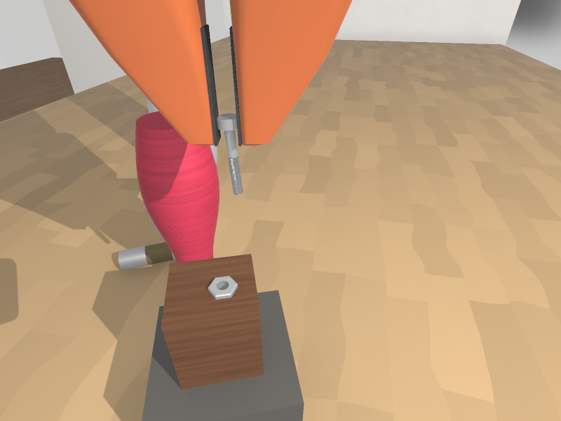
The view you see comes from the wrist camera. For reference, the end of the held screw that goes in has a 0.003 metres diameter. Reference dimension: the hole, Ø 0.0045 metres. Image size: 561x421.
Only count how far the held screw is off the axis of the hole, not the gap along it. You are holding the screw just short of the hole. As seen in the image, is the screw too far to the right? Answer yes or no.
Yes

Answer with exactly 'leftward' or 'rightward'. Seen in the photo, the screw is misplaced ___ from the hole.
rightward

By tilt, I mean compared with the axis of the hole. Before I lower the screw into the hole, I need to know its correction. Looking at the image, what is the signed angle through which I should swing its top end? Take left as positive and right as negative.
-3°

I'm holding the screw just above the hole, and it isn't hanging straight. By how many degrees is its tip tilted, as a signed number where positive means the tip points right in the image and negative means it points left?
3°

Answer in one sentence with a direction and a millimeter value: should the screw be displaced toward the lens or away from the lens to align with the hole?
It should be displaced 0.8 mm toward the lens.

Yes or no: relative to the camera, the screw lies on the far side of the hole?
Yes

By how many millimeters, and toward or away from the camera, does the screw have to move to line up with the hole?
0.8 mm toward the camera.
